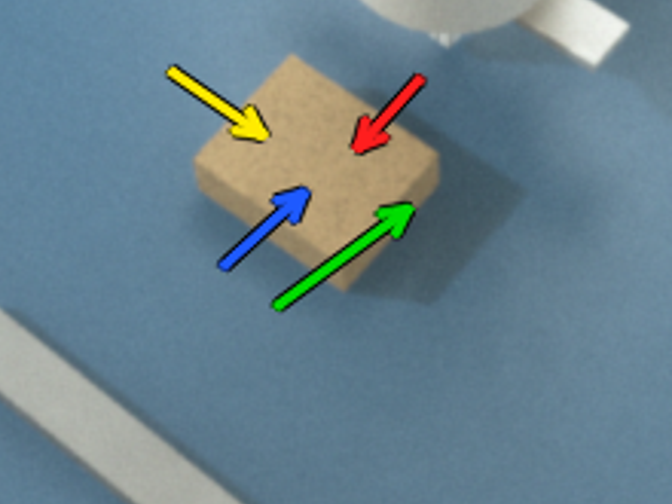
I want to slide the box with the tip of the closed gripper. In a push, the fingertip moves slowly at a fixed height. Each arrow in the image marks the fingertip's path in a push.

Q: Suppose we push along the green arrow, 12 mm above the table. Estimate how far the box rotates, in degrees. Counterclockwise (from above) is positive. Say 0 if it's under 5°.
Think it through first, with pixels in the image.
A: The push goes from (278, 305) to (408, 208).
In the image, it goes mostly right.
The center of mass is at (317, 171).
The push's line passes below the center of mass.
Pushing right, below the center of mass, turns it counterclockwise.
Answer: 42
